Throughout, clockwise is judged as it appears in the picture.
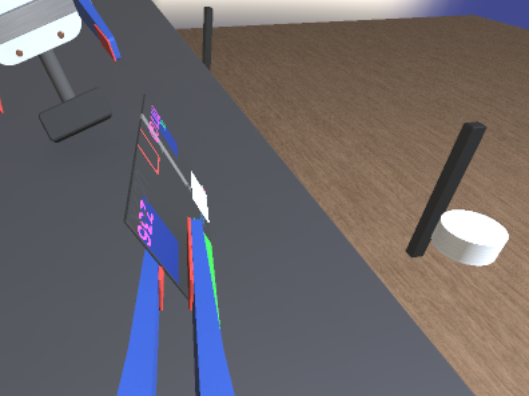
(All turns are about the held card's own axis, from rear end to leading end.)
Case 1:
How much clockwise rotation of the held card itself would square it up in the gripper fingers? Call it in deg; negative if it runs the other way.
30
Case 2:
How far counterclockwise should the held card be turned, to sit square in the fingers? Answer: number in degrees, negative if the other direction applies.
-30
